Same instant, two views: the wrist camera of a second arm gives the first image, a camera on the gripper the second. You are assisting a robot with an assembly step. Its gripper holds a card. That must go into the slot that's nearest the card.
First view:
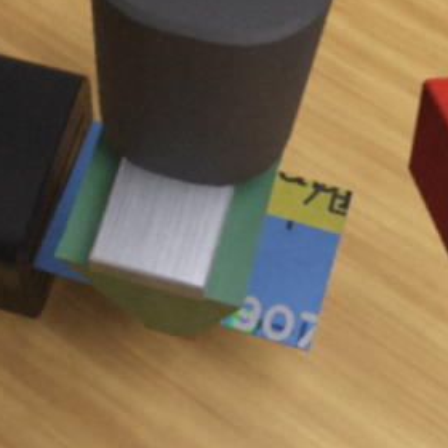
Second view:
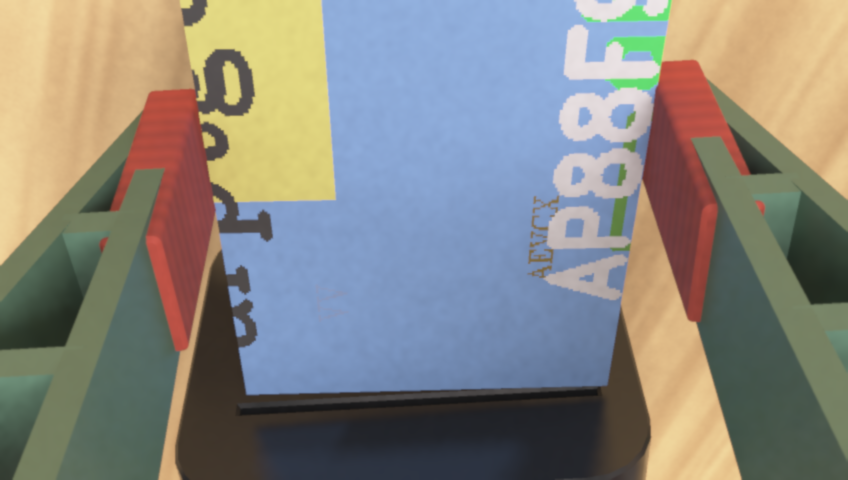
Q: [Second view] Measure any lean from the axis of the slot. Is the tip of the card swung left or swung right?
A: It's swung left.
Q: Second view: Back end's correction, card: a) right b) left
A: b
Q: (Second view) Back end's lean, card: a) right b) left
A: a
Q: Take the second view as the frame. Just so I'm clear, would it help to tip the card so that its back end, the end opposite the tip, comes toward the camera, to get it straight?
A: No
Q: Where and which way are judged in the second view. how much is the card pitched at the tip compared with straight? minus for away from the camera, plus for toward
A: -2°
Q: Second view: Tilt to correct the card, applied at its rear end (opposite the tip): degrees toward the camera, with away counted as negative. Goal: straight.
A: -2°
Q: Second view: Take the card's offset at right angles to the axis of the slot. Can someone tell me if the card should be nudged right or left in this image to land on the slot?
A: It should be nudged left.
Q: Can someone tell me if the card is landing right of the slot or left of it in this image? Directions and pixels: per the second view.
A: It's landing right of it.
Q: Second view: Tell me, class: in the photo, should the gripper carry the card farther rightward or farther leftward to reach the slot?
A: It should carry it farther leftward.
